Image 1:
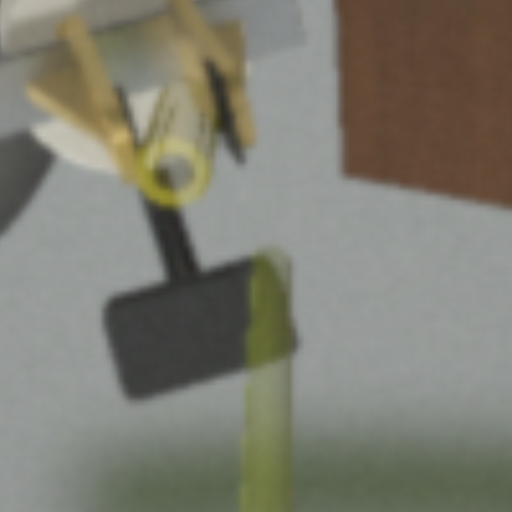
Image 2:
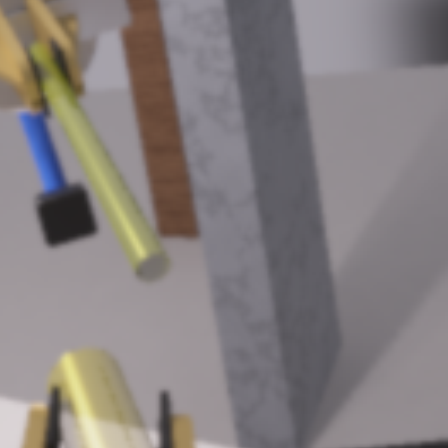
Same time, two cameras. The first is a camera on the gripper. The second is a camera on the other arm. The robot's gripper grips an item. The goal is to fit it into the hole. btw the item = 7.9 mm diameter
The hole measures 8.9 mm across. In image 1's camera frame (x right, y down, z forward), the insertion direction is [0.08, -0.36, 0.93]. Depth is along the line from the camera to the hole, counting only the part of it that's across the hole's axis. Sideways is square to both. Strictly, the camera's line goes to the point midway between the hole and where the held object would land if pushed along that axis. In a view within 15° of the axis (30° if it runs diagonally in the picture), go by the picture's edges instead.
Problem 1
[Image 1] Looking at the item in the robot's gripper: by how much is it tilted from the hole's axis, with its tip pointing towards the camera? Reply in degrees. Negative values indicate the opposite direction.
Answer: 4.4
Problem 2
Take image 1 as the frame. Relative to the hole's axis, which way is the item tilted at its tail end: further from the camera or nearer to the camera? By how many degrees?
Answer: 4.4° further
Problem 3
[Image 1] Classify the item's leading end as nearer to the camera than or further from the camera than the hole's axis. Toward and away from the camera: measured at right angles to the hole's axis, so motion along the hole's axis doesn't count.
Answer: Further
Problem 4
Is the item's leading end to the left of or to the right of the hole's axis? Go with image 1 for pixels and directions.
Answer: Right
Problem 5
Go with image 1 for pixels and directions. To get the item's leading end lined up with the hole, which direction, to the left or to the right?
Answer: Left
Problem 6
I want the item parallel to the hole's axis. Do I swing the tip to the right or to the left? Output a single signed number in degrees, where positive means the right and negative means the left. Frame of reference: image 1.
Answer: 1.3
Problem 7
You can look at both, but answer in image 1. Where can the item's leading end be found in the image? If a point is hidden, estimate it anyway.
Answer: (271, 261)
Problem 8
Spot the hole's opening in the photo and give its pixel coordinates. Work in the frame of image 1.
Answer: (172, 172)
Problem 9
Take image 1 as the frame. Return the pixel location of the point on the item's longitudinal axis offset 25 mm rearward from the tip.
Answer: (270, 336)
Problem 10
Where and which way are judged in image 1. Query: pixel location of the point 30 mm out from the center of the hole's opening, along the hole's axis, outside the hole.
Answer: (155, 241)
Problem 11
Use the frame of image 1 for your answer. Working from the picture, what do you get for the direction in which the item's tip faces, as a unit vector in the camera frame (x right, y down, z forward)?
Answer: [0.07, -0.43, 0.90]
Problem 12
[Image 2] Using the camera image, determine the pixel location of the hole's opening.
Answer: (83, 377)
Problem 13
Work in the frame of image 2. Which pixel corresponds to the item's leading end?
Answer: (153, 267)
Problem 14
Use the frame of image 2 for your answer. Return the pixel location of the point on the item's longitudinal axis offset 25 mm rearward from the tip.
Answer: (118, 202)
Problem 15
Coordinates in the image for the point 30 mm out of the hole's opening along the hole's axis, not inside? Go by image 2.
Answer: (53, 292)
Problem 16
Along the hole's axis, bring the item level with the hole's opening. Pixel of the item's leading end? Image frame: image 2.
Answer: (159, 277)
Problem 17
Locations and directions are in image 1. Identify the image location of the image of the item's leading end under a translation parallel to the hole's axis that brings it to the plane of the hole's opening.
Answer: (272, 253)
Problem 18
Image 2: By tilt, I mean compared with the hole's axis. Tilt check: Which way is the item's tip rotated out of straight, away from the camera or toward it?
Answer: The tip is rotated 4.4° away from the camera.
